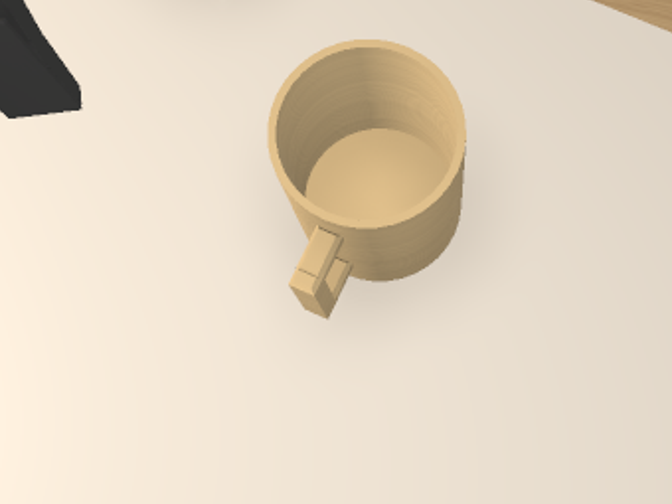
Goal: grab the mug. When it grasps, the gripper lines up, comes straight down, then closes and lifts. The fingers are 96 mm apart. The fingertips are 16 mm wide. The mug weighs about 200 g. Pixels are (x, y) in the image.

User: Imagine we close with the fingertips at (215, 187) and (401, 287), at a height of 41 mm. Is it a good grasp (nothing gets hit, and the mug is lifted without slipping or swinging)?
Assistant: Yes.
